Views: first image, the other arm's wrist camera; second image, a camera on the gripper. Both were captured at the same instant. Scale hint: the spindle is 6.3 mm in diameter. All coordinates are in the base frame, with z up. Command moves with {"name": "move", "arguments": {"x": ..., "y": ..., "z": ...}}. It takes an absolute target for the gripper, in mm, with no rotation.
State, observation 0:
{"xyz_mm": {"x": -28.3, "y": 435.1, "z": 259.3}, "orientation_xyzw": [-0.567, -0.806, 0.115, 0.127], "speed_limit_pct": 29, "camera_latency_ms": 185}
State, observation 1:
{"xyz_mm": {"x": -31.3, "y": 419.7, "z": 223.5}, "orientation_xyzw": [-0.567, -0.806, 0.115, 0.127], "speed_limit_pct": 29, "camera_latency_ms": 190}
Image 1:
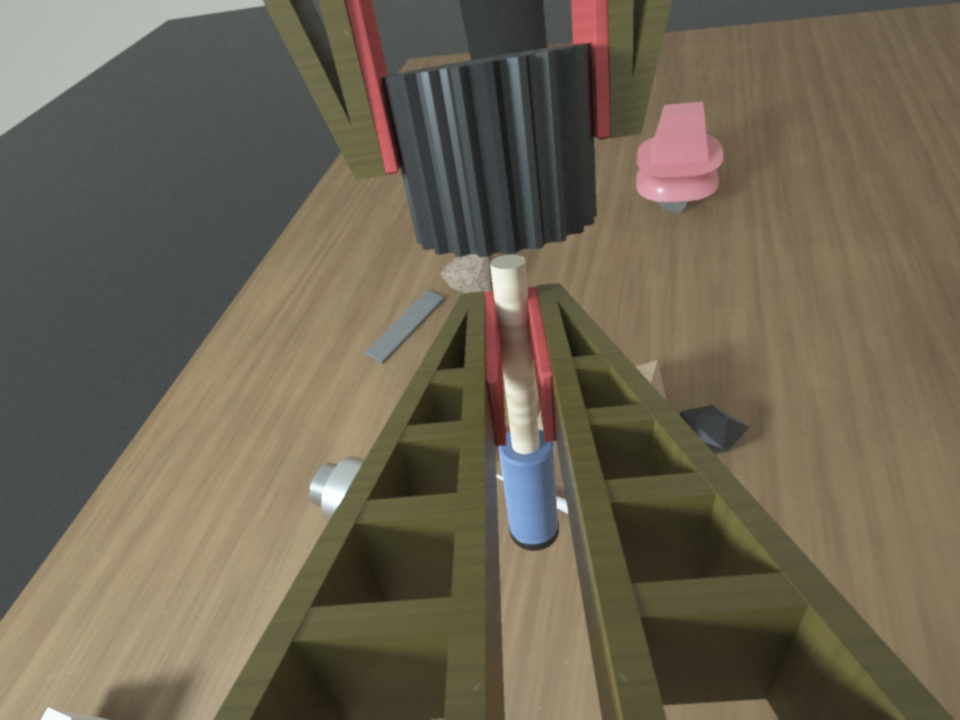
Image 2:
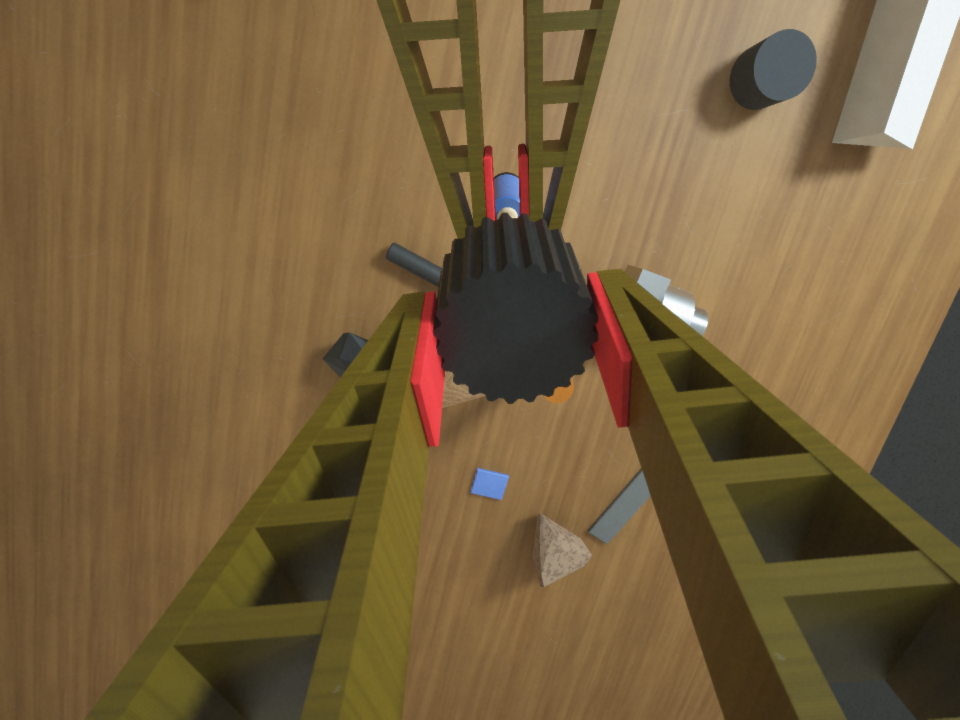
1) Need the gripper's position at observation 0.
{"x": -28.3, "y": 435.1, "z": 259.3}
